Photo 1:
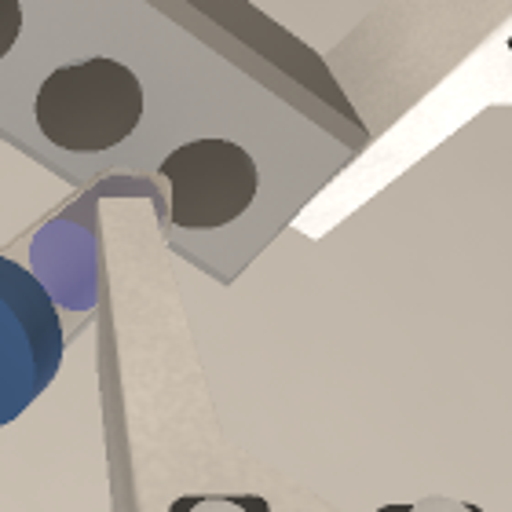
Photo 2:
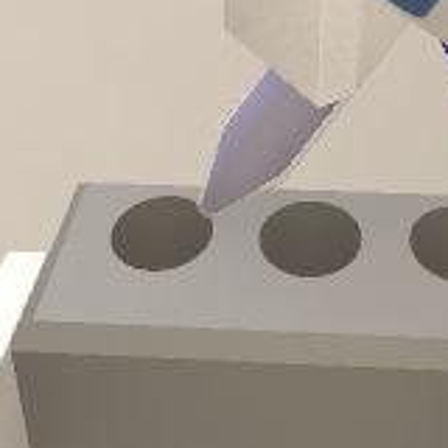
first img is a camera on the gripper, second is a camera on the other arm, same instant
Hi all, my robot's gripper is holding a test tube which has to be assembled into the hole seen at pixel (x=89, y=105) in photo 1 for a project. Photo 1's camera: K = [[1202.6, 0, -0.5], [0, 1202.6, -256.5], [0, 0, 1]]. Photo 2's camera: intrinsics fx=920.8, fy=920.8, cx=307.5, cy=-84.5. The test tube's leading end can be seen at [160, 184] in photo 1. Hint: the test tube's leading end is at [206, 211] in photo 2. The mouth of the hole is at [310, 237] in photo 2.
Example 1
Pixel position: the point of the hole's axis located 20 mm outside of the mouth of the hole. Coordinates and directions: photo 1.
[119, 214]
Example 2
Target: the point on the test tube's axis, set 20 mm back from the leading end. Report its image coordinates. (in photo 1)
[87, 249]
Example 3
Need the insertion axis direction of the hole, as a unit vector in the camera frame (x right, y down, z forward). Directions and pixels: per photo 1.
[-0.09, -0.28, 0.96]
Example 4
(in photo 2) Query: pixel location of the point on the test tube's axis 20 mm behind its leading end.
[295, 95]
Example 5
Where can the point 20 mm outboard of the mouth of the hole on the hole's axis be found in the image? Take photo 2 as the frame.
[308, 108]
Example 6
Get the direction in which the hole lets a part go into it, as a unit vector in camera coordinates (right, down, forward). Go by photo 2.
[0.01, 0.91, 0.42]
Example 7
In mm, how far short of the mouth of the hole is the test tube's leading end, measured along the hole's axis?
1 mm
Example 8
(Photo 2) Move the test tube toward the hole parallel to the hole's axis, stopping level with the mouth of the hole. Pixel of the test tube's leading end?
[206, 216]
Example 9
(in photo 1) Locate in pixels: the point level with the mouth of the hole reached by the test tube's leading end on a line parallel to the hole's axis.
[158, 179]
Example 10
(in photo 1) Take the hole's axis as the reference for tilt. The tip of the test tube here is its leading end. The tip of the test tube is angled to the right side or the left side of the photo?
It is angled to the right side.
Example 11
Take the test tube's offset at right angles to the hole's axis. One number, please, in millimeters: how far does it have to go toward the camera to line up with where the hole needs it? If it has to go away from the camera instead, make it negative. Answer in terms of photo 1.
+13 mm
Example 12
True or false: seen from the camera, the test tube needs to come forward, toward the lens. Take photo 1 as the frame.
True
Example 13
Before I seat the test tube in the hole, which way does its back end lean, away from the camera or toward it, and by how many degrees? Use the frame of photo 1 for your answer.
Toward the camera, by 25 degrees.
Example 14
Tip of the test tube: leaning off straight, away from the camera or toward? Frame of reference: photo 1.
Away
